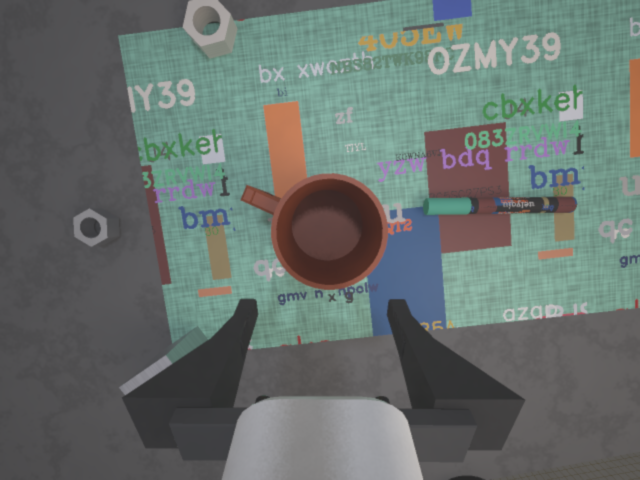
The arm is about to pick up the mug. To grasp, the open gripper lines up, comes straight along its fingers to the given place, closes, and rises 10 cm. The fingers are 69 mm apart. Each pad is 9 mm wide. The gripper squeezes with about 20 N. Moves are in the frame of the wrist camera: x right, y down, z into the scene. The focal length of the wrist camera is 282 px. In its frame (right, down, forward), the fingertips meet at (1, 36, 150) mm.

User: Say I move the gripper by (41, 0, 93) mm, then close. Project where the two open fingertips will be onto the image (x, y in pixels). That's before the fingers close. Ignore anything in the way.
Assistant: (328, 281) and (409, 281)

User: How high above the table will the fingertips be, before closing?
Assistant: 49 mm

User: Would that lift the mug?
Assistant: No.

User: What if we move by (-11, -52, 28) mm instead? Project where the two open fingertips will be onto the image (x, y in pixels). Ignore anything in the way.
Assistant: (250, 213) and (359, 213)

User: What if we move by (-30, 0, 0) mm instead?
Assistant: (202, 307) and (331, 307)

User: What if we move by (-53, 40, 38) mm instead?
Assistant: (190, 353) and (293, 353)

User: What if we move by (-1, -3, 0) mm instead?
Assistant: (256, 301) and (386, 301)
